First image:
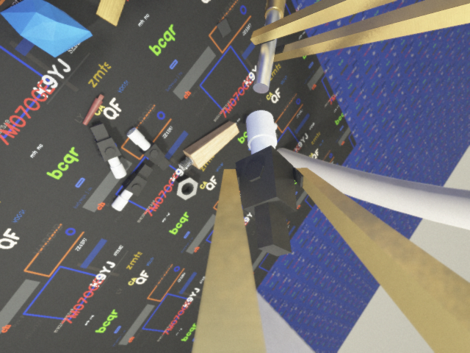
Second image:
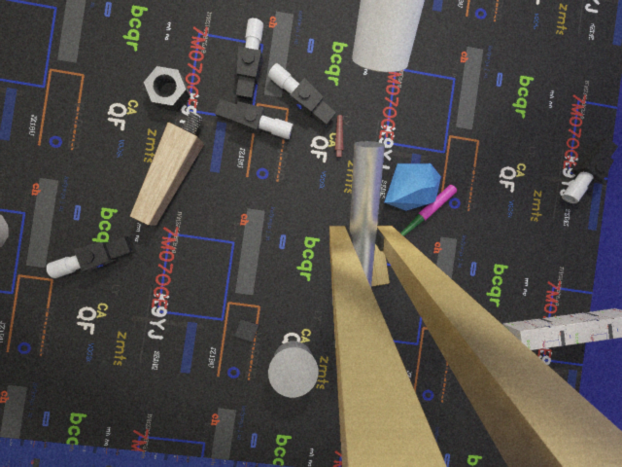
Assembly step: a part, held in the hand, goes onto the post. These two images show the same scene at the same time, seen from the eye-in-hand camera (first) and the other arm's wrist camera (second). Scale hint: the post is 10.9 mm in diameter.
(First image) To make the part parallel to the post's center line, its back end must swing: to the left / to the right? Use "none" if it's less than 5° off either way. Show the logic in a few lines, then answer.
Leading end at [259, 120]
50 mm back along its center line: [267, 187]
If it were straight, that would be at [246, 194]
The difference has a component of 18.4 px to the right
At about 1.79 px/mm, that's 18.4 / 1.79 = 10.3 mm
Its back end leans asin(10.3 / 50) = 12° that way, so its leading end points to the left
Answer: Left
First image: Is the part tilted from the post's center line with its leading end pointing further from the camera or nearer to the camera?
Further
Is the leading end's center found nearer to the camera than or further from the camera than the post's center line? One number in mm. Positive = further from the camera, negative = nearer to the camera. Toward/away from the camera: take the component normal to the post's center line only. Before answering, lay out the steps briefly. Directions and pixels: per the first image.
The first image: leading end at [259, 120], post at [260, 88]
The second image: leading end at [379, 62], post at [369, 144]
Let g be the gap along the axis, d the offset away from the first image's camera, and s the offset to the right in the first image
s ≈ 2.8 mm
In the first image it looks 19.2 mm out along the axis: 0.8 g + 0.6 d - 0.01 s = 19.2
In the second image it looks 1.2 mm across the axis (right is positive): -0.87 d - 0.49 s = 1.2
Solving: g = 26.3 mm, d = -3.0 mm
Answer: -3.0
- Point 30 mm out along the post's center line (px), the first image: [254, 126]
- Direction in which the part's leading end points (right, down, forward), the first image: [-0.04, -0.84, 0.54]
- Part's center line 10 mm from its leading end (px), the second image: [386, 25]
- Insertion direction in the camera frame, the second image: [0.00, 0.90, 0.44]
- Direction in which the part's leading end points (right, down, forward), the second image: [-0.07, 0.71, 0.70]
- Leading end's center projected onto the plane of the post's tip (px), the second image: [372, 146]
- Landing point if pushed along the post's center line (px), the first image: [265, 86]
